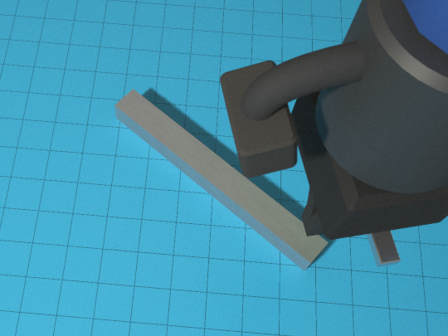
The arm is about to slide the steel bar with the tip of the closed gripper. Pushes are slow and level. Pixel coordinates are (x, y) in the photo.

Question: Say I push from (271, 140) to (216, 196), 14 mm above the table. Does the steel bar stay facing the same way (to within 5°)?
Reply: No
